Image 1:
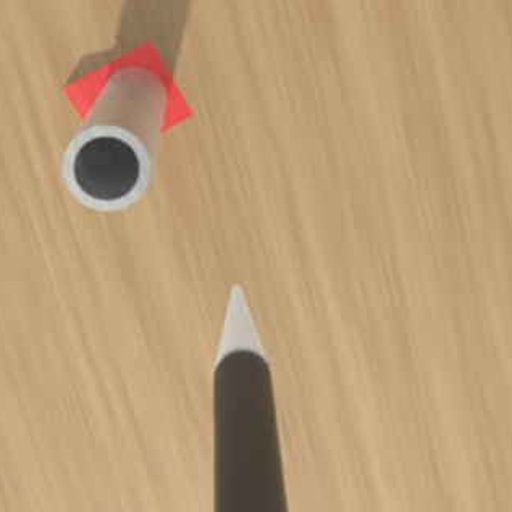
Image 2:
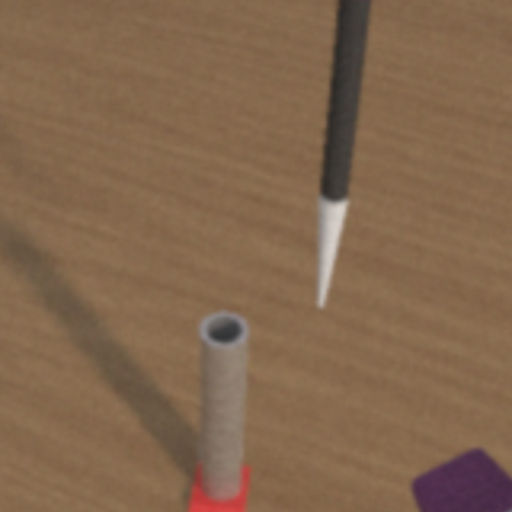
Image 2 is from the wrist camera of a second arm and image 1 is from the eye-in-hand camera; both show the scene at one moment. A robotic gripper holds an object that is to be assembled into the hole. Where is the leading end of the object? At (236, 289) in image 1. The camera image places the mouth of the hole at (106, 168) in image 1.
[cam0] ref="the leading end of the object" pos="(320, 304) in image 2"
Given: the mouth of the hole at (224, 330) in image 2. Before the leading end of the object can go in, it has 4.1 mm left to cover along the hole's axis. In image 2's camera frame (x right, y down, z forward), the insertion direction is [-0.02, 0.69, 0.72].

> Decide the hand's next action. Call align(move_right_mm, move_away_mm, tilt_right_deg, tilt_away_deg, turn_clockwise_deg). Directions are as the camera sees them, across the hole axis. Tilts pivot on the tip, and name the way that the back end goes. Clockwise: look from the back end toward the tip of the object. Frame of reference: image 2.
align(-19.9, -5.5, 0, 0, 0)
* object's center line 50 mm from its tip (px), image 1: (247, 462)
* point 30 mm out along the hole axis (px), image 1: (82, 229)
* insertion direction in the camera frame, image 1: [-0.09, -0.22, 0.97]
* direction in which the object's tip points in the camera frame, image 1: [-0.09, -0.22, 0.97]
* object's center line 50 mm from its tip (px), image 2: (343, 104)
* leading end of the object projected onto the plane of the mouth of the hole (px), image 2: (318, 318)
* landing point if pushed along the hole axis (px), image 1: (236, 279)
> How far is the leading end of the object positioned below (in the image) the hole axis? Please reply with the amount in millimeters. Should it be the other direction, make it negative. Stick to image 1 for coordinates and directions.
14.1
